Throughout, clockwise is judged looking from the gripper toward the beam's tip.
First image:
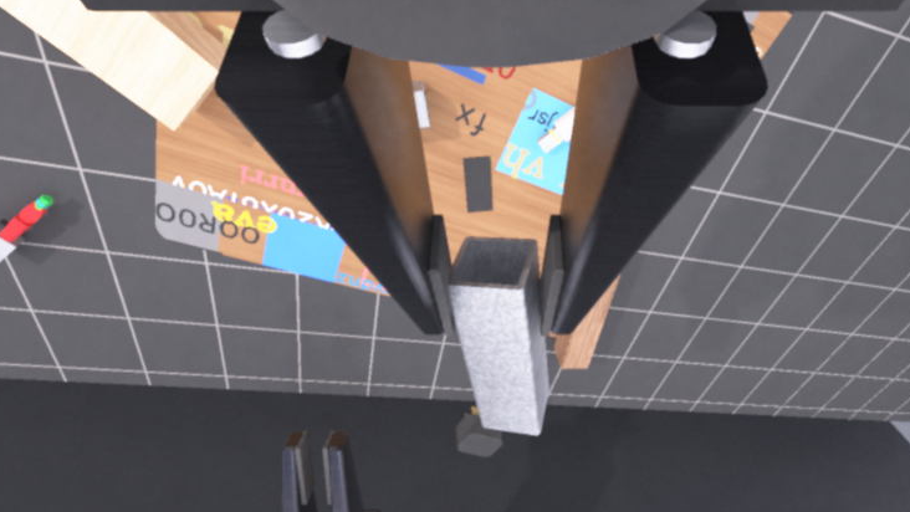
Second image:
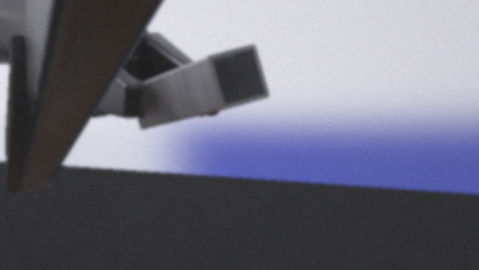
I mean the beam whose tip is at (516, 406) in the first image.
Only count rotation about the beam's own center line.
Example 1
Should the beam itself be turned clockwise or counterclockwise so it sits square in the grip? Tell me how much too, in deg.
Counterclockwise, 13°

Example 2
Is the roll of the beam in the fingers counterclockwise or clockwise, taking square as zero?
Clockwise
